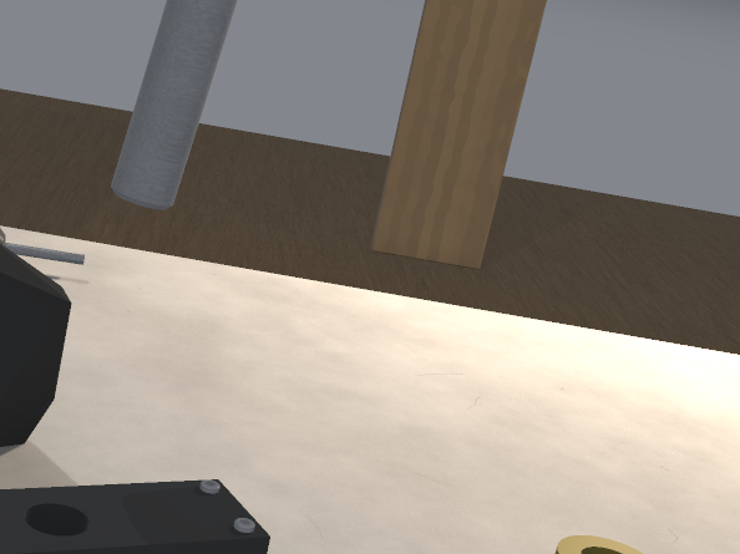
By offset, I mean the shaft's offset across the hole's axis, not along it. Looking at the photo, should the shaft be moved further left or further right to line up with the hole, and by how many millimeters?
Further left, 8.4 mm

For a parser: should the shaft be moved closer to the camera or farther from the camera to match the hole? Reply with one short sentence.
It should be moved closer to the camera.

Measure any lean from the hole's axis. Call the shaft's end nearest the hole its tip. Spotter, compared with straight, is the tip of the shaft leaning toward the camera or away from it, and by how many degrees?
Toward the camera, 4.1°

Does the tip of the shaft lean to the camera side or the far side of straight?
It leans to the camera side, by 4.1°.

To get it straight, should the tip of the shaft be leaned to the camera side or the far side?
Lean it 4.1° to the far side.

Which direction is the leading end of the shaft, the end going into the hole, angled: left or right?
left
